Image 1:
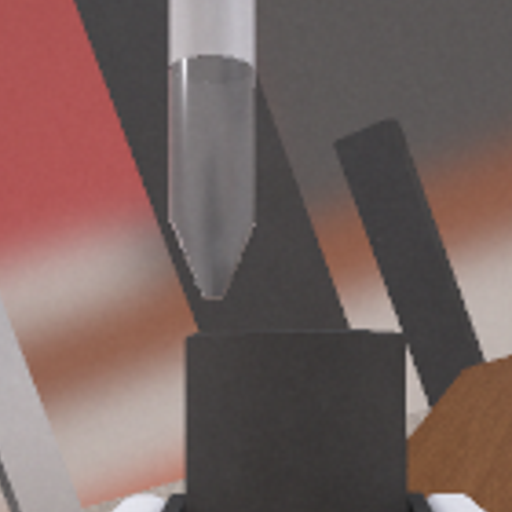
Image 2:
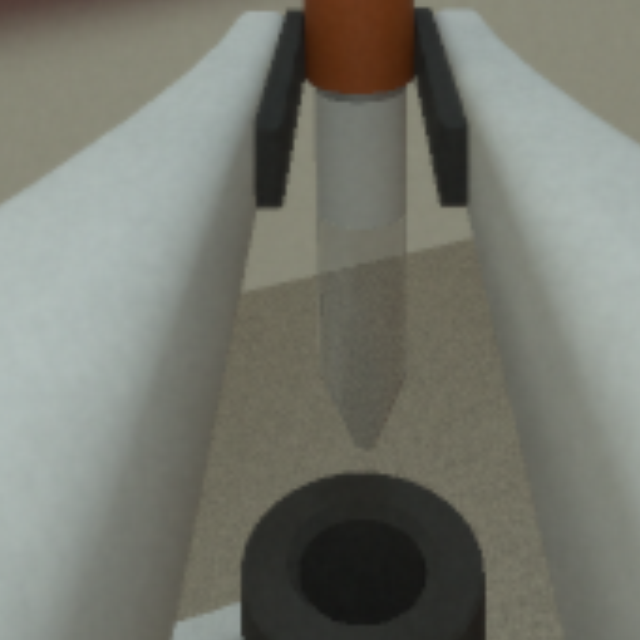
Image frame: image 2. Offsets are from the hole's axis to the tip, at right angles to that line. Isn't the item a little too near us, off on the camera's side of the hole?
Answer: No
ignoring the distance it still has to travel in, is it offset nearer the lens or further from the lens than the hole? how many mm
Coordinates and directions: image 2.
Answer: further from the lens, 11 mm
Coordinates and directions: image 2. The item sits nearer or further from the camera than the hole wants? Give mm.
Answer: Further, 11 mm.
